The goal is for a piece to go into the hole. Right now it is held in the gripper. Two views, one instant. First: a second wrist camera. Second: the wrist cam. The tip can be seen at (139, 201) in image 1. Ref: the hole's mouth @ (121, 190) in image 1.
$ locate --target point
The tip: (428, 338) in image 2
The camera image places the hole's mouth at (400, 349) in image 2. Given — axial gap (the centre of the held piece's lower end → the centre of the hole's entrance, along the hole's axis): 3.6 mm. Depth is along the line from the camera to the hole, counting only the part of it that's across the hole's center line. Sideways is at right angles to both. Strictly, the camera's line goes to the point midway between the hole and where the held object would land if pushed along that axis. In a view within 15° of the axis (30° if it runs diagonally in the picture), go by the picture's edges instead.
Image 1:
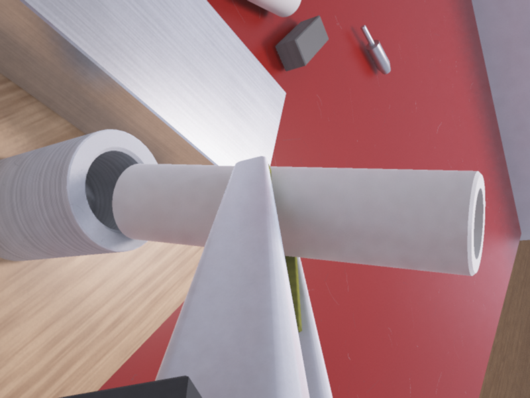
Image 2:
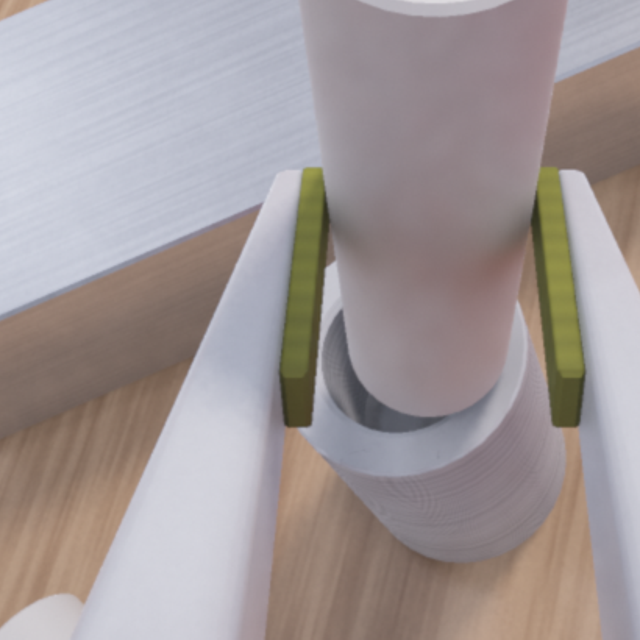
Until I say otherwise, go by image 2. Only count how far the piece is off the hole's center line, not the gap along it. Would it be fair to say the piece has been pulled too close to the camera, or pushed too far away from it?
pulled
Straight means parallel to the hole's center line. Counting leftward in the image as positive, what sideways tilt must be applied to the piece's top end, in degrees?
10°
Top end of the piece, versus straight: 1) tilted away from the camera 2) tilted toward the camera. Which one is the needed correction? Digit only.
1
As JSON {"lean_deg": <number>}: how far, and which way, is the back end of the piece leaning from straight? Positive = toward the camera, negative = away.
{"lean_deg": 6}
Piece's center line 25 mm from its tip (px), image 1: (219, 206)
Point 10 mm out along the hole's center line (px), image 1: (147, 185)
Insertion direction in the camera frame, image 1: [-0.81, 0.12, 0.57]
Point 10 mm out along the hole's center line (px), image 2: (382, 319)
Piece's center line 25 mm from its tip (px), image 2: (429, 254)
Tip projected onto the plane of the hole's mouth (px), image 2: (434, 349)
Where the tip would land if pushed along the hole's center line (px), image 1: (130, 203)
